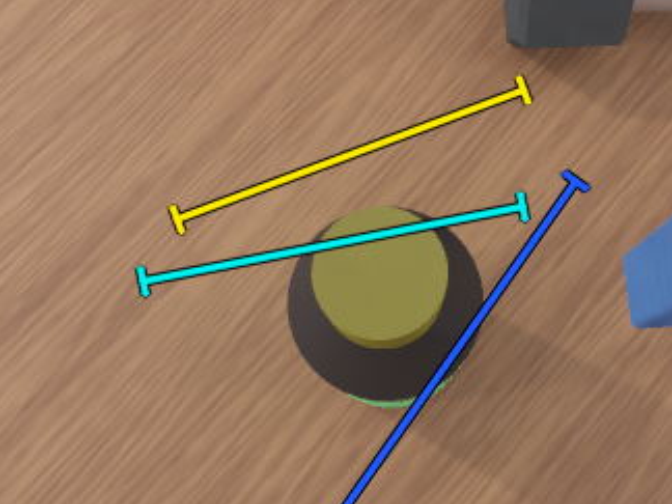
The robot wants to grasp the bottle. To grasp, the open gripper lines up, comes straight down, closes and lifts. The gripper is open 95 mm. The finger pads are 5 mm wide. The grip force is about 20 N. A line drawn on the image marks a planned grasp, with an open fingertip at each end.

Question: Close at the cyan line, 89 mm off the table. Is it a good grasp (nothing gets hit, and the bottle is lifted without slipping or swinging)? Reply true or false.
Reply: false
